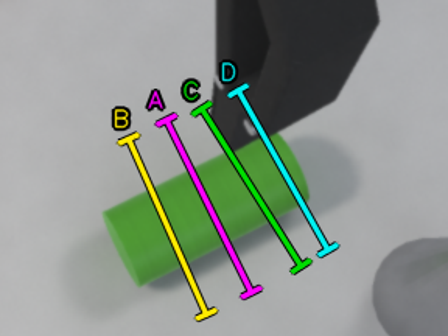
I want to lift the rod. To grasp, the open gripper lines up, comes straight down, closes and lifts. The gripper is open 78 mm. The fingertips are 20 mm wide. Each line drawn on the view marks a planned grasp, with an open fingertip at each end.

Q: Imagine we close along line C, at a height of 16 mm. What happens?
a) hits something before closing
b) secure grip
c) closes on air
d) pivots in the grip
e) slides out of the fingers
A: b
